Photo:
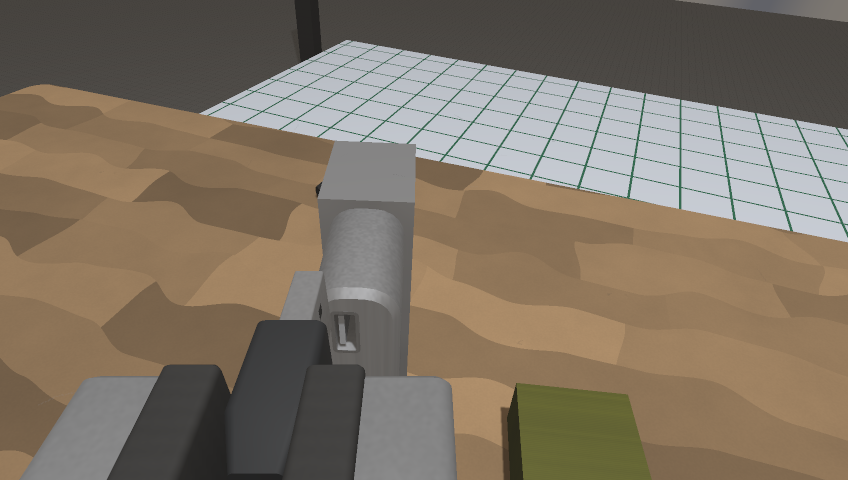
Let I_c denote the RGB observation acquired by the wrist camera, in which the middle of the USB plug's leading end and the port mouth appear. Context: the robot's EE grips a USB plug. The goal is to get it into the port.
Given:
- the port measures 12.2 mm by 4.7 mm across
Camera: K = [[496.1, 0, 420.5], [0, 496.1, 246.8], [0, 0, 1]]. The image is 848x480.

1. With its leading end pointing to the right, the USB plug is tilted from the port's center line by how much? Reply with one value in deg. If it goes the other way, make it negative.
0.5
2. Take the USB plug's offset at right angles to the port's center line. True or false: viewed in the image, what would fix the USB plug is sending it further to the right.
True
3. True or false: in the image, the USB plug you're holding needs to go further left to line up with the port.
False
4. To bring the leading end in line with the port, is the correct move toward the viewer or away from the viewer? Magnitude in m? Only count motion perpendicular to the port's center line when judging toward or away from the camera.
0.0300 m away
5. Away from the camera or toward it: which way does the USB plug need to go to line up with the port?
away
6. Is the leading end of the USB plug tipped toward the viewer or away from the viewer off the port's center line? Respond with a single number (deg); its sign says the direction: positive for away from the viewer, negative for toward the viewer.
2.0
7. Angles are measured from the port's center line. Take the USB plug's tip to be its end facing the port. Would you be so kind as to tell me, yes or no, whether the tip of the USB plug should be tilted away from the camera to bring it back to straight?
No
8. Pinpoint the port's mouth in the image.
(345, 332)
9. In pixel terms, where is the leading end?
(314, 299)
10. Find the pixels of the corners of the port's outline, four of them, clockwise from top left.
(333, 314), (354, 314), (356, 350), (336, 349)
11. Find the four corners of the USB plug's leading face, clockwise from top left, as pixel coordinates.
(294, 270), (323, 270), (332, 325), (305, 325)
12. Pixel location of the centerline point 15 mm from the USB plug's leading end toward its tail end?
(295, 372)
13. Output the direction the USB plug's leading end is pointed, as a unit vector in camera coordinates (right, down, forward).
[0.00, -0.59, 0.81]
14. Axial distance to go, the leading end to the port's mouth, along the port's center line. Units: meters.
0.0205 m
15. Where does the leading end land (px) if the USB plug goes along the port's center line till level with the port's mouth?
(332, 225)
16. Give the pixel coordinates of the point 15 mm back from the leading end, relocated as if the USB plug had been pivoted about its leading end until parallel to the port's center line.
(295, 375)
